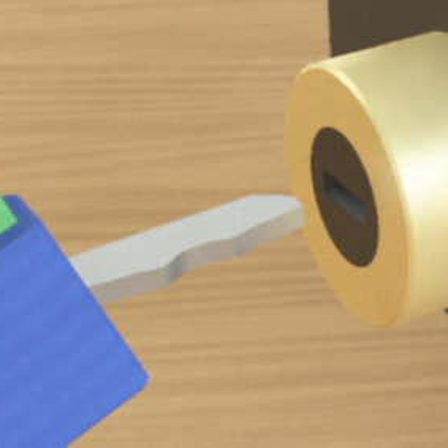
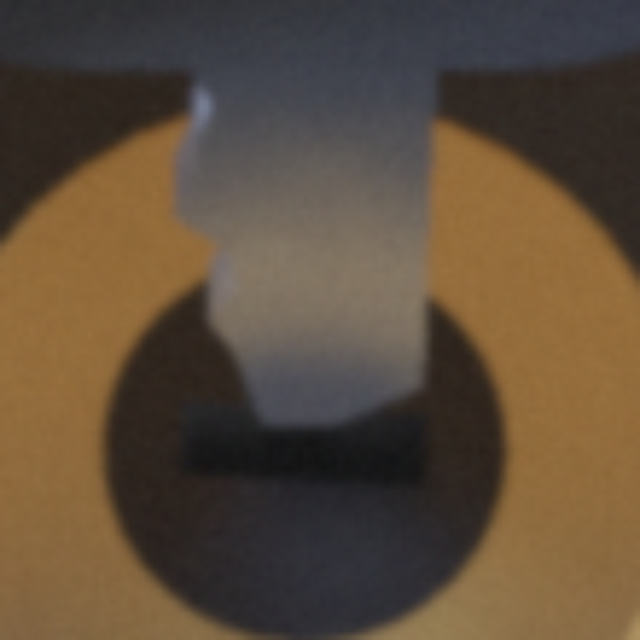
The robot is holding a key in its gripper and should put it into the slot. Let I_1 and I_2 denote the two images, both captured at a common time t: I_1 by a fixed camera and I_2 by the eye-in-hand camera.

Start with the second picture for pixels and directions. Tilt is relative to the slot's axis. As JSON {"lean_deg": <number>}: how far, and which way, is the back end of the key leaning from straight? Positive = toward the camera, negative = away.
{"lean_deg": -4}
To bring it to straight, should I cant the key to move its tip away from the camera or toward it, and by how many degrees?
Tip away from the camera, 4°
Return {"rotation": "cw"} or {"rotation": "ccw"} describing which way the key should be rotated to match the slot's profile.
{"rotation": "cw"}
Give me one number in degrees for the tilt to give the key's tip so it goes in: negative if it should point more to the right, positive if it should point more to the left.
-3°
